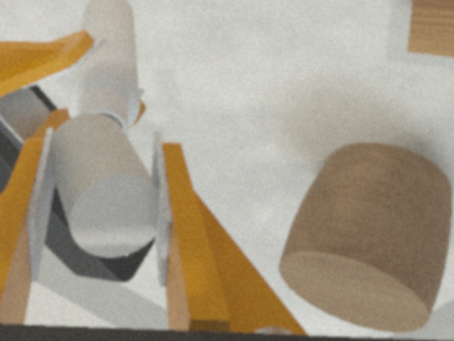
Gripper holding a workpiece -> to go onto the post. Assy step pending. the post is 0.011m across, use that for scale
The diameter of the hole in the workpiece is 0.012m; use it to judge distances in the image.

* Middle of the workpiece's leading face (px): (87, 149)
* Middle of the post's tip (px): (102, 132)
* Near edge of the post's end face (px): (104, 108)
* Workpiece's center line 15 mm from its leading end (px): (106, 190)
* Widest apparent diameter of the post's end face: 53 px
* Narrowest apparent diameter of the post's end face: 46 px
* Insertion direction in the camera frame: [0.04, -0.48, 0.88]
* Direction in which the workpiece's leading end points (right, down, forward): [-0.21, -0.44, 0.88]
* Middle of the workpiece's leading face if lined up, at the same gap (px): (100, 162)
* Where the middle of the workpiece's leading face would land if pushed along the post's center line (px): (90, 119)
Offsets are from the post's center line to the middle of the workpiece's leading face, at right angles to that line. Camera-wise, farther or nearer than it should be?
Nearer
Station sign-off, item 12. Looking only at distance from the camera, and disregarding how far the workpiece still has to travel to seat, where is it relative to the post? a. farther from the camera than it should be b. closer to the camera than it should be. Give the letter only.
b
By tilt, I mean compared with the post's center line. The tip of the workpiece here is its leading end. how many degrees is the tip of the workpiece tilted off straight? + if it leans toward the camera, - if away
-3°
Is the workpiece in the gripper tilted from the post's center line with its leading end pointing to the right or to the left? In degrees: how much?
Left, 14°
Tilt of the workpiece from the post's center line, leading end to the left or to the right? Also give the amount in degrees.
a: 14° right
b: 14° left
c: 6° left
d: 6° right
b
